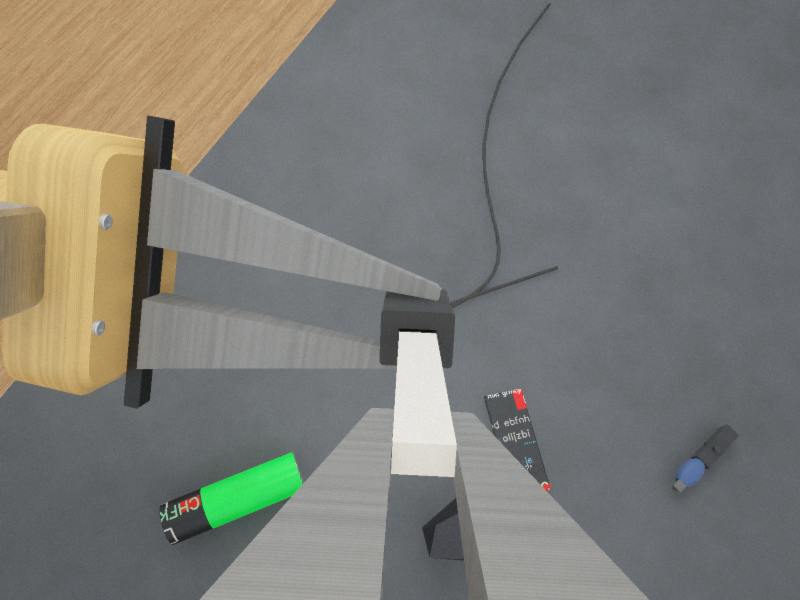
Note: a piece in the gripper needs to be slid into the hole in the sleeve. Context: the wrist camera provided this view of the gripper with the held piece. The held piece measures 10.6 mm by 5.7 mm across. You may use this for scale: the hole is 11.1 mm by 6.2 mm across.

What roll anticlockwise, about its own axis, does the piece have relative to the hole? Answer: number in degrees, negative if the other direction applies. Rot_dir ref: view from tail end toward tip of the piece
0.0
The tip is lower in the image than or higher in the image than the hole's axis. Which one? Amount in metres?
0.000 m
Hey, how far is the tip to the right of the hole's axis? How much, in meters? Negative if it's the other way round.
0.000
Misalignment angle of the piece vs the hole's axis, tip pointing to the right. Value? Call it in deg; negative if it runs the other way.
-0.1
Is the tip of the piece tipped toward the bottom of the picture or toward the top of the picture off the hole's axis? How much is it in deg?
0.2 degrees up
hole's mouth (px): (416, 339)
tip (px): (417, 342)
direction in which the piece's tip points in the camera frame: [0.02, -0.19, 0.98]
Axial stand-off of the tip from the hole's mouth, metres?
Unclear from nearly end-on: roughly 0.000 to 0.010 m. A side view would settle it.
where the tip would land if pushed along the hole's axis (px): (417, 339)
